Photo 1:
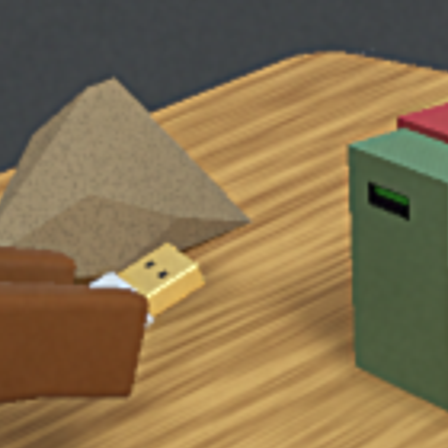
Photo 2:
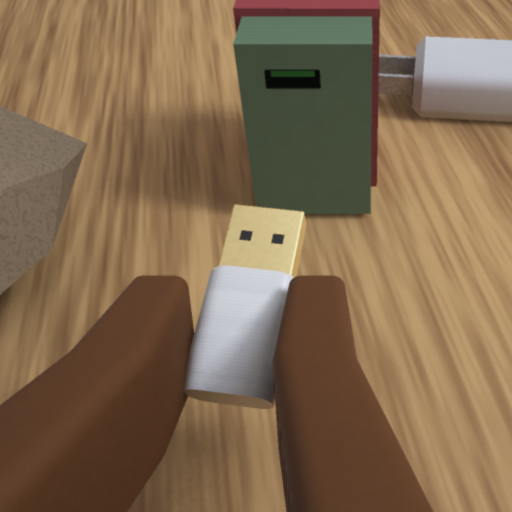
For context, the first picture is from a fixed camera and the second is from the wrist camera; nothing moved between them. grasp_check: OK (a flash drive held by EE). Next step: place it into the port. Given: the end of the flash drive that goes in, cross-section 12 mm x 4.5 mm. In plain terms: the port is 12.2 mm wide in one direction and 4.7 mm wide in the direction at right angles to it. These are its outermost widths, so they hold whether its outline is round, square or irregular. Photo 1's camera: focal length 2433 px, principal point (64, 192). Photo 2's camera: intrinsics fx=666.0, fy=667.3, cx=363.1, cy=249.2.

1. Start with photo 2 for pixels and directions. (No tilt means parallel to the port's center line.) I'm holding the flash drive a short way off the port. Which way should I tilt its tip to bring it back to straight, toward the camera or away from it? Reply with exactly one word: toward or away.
away
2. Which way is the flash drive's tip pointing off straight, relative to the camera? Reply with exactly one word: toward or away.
toward
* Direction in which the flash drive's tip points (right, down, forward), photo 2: [0.13, -0.89, 0.45]
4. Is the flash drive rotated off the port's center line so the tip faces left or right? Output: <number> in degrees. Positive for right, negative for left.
3
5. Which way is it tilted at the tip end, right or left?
right
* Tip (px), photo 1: (186, 262)
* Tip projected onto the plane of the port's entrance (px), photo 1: (388, 200)
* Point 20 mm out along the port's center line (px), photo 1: (304, 226)
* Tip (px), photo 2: (270, 213)
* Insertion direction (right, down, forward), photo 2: [0.00, -0.68, 0.73]
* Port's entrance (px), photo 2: (292, 79)
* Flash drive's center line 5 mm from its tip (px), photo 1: (163, 277)
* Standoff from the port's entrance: 46.3 mm
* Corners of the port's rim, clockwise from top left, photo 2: (263, 69), (320, 69), (320, 89), (266, 89)
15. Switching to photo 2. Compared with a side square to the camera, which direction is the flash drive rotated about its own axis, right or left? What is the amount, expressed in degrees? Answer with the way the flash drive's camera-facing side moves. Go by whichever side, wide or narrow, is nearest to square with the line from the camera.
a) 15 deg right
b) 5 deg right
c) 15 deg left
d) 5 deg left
c
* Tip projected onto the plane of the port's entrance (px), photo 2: (292, 79)
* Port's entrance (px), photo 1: (388, 200)
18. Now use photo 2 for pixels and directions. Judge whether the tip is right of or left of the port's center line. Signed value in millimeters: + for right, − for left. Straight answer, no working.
-0.1
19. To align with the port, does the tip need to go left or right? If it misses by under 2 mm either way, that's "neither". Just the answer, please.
neither
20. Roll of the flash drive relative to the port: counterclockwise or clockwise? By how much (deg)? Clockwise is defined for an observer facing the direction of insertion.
0 deg
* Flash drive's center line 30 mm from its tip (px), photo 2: (231, 387)
